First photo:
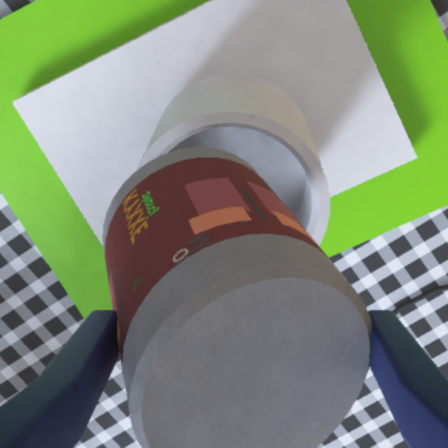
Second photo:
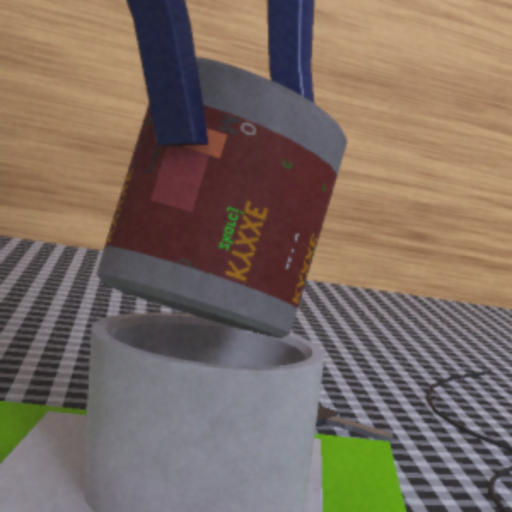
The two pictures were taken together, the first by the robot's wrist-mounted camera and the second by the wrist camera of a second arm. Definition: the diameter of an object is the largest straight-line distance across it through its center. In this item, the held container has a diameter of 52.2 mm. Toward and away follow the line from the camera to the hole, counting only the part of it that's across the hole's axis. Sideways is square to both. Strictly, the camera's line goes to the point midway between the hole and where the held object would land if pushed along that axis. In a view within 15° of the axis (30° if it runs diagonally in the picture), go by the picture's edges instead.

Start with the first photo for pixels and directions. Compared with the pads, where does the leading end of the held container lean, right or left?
left
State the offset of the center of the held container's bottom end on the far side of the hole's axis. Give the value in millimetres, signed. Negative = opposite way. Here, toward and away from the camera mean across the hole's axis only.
+2.1
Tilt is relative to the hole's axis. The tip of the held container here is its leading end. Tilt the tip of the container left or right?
Right
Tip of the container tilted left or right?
Left
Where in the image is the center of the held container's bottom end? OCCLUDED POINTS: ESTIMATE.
x=189, y=224
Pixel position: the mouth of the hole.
x=230, y=207
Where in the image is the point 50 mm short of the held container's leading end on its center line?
x=240, y=335
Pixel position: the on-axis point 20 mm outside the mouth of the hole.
x=228, y=239
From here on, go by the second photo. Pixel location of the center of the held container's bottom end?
x=195, y=312
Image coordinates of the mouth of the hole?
x=214, y=339
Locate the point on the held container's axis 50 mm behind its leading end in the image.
x=245, y=148
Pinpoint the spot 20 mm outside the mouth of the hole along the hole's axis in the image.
x=220, y=274
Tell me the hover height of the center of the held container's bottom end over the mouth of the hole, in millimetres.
10.0 mm
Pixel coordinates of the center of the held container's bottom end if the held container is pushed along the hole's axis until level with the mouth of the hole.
x=192, y=345
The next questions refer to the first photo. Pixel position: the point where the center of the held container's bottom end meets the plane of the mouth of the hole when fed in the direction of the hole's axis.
x=192, y=209
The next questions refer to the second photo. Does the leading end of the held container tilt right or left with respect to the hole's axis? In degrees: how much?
left, 10.7 deg
